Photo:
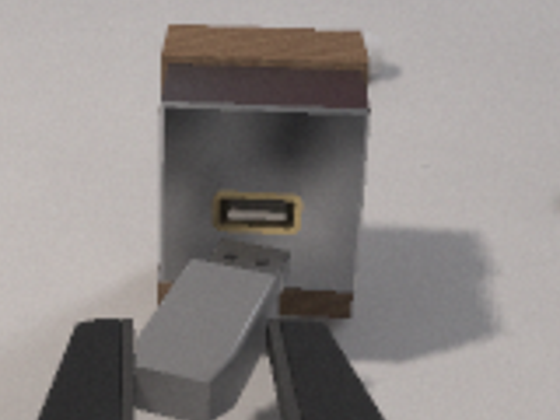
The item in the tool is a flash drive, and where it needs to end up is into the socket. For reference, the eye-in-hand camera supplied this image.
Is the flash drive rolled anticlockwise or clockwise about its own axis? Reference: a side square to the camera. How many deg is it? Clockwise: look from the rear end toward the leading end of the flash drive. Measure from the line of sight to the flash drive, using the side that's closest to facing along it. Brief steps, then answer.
Across its leading end, its midline runs from (221, 249) to (291, 262)
Square to the camera, that would run from (224, 236) to (287, 275)
So it's rolled about 25° anticlockwise
Answer: 25 deg anticlockwise
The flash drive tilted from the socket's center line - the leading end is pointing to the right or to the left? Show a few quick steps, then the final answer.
Leading end at (255, 255)
30 mm back along its center line: (195, 355)
If it were straight, that would be at (255, 358)
The difference has a component of 59.4 px to the left
At about 7.07 px/mm, that's 59.4 / 7.07 = 8.4 mm
Its rear end leans asin(8.4 / 30) = 16° that way, so its leading end points to the right
Answer: Right
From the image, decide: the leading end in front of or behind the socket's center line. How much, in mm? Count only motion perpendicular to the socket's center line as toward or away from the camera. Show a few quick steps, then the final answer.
Leading end at (255, 255), socket at (256, 212)
Gap along the axis ≈ 7.8 mm
Pushed straight in, it lands at (255, 233)
Its miss has a component of 20.9 px away from the viewer
Scale that way ≈ 5.28 px/mm
Offset = 20.9 / 5.28 = 4.0 mm
Answer: 4.0 mm behind
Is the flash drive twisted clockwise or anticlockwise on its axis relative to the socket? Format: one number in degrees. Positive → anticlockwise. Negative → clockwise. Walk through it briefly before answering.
Across its leading end, its midline runs from (221, 249) to (291, 262)
Matched to the socket, that would run from (221, 249) to (291, 262)
So it's rolled about 0°
Answer: 0
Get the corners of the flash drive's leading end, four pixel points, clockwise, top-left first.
(221, 237), (291, 250), (290, 274), (220, 260)
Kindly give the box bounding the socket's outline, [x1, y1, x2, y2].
[218, 197, 295, 228]
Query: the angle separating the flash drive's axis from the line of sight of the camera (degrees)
33
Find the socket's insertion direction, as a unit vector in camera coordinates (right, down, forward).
[0.10, -0.33, 0.94]
